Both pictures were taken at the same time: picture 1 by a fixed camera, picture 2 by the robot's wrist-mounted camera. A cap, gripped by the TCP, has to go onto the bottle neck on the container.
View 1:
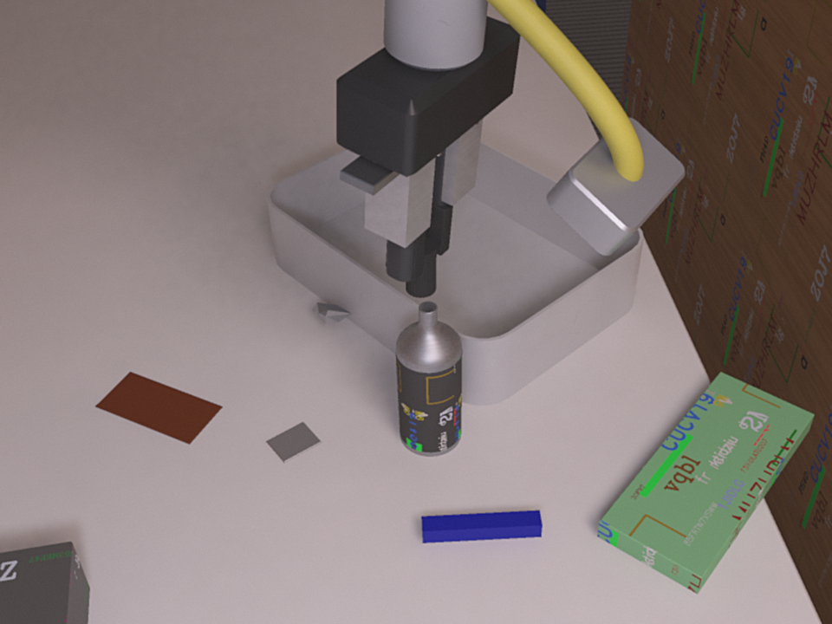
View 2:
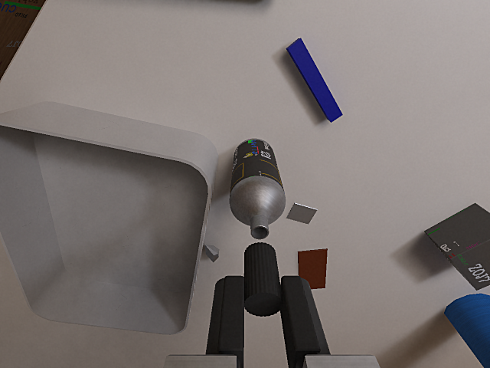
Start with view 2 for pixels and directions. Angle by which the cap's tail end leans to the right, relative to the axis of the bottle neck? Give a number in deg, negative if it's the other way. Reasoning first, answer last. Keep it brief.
Leading end at (259, 253)
30 mm back along its center line: (263, 303)
If it were straight, that would be at (263, 303)
The difference has a component of 0.1 px to the left
At about 2.18 px/mm, that's 0.1 / 2.18 = 0.0 mm
Its tail end leans asin(0.0 / 30) = 0° that way
Answer: 0

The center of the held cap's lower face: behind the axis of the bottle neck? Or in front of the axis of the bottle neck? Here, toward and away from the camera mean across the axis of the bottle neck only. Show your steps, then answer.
View 2: leading end at (259, 253), bottle neck at (259, 232)
View 1: leading end at (420, 288), bottle neck at (428, 307)
Let g be the gap along the axis, d the offset away from view 2's camera, and s the offset to the right in view 2
s ≈ -0.9 mm
In view 2 it looks 11.7 mm out along the axis: 0.68 g + 0.74 d = 11.7
In view 1 it looks -3.9 mm across the axis (right is positive): -0.87 d - 0.5 s = -3.9
Solving: g = 11.8 mm, d = 5.0 mm
Answer: Behind
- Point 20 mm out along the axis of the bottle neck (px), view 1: (427, 280)
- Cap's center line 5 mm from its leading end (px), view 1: (420, 281)
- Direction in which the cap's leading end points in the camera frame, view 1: [0.01, 0.75, 0.66]
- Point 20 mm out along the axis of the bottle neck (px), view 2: (261, 258)
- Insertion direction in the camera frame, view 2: [0.00, -0.51, 0.86]
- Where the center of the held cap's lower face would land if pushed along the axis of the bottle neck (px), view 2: (258, 239)
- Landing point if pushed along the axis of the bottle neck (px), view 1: (421, 303)

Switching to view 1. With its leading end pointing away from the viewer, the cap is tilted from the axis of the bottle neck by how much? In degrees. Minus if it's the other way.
1

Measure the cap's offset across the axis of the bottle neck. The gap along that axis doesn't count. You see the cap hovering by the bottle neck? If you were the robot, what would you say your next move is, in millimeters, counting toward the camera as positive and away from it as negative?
+3.3 mm

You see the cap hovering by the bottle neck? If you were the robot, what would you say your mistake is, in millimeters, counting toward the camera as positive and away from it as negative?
-3.3 mm
